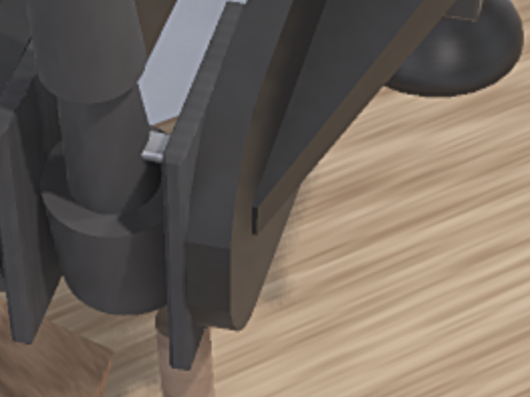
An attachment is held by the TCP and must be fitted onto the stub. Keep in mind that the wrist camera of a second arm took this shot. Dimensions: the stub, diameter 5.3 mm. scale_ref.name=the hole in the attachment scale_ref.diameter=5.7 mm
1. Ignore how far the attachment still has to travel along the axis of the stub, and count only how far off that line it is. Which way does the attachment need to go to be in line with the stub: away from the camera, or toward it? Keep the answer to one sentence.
It needs to go away from the camera.
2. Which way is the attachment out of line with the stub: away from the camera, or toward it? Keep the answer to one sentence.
It is out of line toward the camera.
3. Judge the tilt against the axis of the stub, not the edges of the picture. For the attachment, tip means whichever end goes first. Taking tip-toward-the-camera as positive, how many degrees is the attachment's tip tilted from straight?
-7 degrees
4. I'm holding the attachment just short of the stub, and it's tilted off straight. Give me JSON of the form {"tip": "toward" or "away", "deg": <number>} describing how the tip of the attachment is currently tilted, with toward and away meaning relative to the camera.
{"tip": "away", "deg": 7}
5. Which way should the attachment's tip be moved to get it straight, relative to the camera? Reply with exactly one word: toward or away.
toward
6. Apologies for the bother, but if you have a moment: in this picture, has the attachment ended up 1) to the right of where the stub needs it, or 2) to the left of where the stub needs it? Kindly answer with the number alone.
2
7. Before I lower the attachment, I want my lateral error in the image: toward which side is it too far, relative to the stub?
The left.
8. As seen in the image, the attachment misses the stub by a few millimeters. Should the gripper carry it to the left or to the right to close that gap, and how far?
To the right, 4 mm
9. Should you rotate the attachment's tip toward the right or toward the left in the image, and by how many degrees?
Toward the left, 3°
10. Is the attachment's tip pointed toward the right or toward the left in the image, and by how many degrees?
Toward the right, 3°
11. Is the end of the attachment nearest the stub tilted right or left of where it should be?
right
